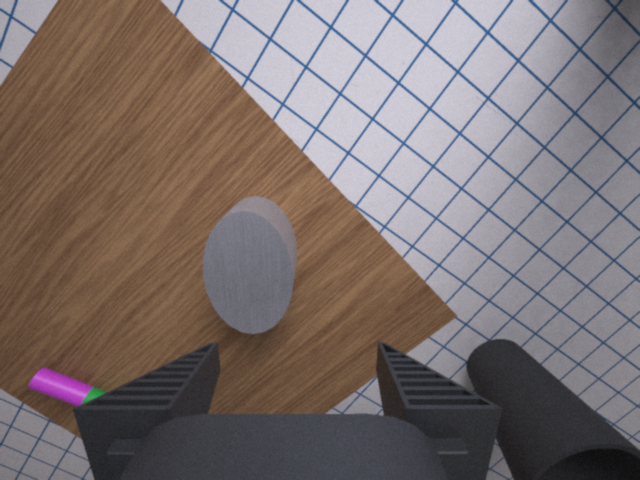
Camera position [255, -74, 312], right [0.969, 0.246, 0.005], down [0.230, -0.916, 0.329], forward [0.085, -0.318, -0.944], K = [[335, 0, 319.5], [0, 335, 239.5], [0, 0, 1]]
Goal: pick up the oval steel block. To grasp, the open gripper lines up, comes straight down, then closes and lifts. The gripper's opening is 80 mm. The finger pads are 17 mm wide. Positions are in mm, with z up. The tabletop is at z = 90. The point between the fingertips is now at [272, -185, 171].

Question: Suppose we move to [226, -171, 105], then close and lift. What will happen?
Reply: It's held firmly, and lifts cleanly.

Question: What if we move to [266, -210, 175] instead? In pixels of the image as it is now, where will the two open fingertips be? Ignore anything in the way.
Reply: [198, 397] and [353, 397]

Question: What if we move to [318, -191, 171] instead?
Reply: [304, 383] and [456, 383]

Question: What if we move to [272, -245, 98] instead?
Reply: [234, 356] and [337, 356]

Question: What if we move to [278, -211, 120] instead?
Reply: [243, 339] and [361, 339]

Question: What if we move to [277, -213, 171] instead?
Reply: [221, 400] and [370, 399]

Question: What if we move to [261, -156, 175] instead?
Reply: [202, 305] and [374, 305]

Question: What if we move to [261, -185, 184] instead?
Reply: [188, 370] and [359, 370]
